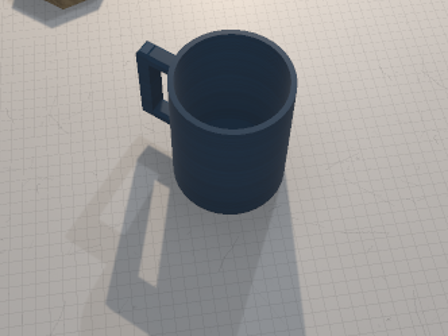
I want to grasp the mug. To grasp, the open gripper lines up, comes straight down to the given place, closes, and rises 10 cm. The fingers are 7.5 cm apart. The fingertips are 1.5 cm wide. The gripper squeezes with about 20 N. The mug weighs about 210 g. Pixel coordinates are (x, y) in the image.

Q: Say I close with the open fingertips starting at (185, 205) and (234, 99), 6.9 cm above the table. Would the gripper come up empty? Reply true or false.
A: false
